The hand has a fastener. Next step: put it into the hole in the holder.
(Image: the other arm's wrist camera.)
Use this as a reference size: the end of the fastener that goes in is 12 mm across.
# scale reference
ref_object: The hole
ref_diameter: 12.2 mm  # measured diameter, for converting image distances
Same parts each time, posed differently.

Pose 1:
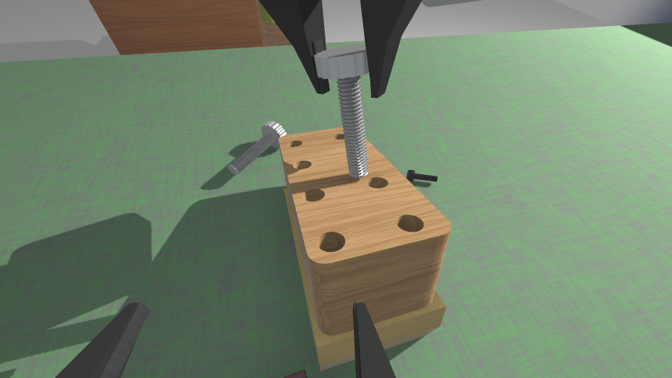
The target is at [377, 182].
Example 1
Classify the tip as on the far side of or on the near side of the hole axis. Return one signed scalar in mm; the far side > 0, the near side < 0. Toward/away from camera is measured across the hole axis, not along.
+6.1
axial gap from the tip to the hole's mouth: 2.7 mm

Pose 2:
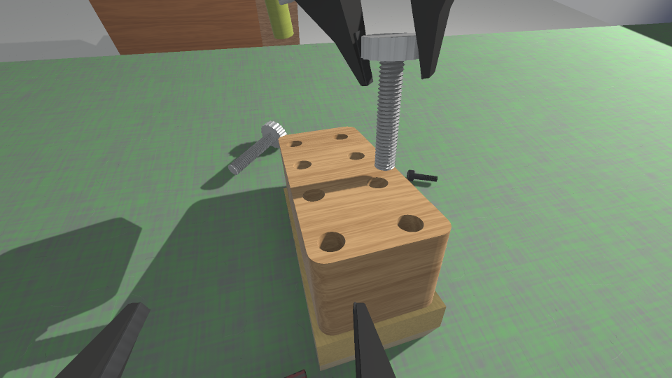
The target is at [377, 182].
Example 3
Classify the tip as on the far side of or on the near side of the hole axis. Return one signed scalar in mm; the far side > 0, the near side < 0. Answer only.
+6.8
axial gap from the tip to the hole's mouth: 7.3 mm

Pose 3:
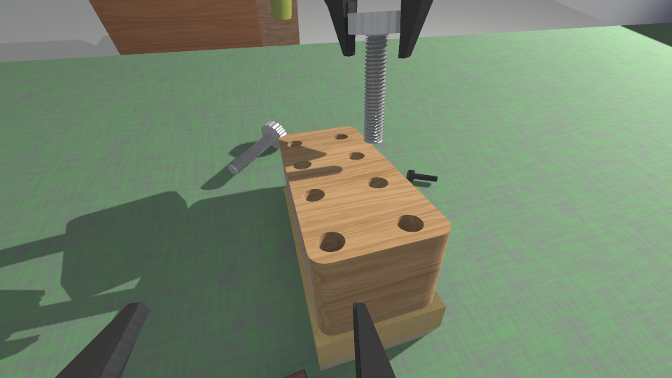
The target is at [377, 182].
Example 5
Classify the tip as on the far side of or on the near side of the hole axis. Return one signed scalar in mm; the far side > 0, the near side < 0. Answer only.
+23.0
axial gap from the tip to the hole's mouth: 16.2 mm

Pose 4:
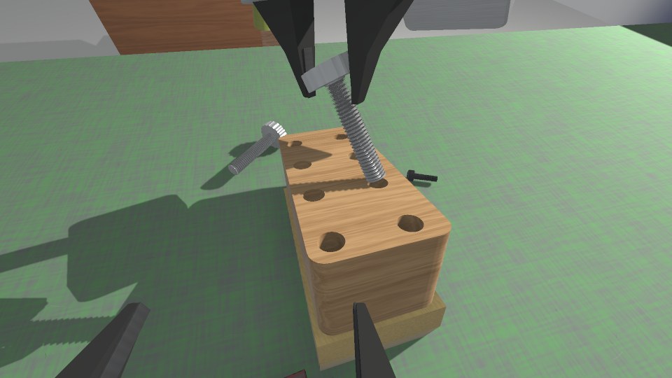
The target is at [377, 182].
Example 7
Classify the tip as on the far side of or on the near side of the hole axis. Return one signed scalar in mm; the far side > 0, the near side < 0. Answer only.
+1.2
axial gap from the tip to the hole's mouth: 2.4 mm

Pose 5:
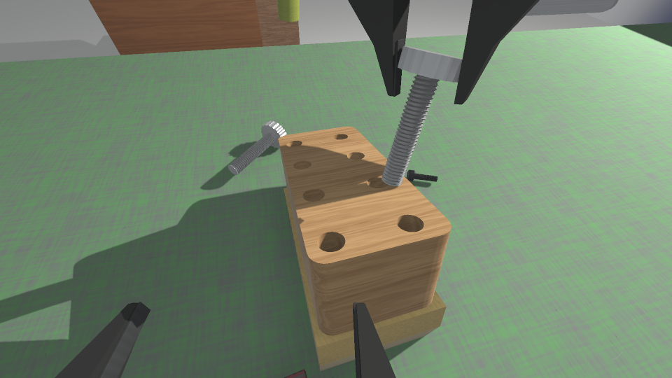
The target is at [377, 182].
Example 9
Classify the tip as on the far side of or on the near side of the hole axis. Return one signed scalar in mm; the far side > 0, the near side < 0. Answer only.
-0.3
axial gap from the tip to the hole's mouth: 1.8 mm

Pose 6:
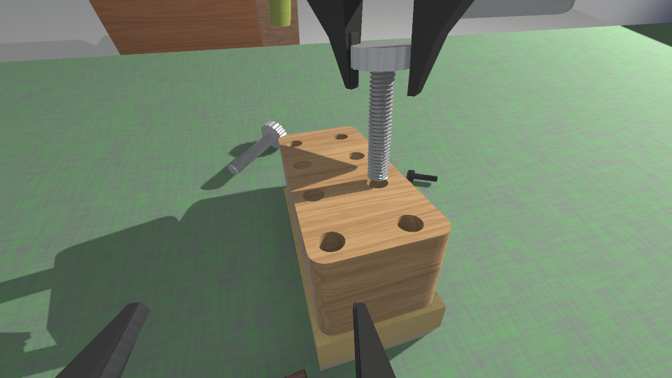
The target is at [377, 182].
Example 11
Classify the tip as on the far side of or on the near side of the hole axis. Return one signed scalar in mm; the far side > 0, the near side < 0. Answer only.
0.0
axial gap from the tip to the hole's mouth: 4.3 mm
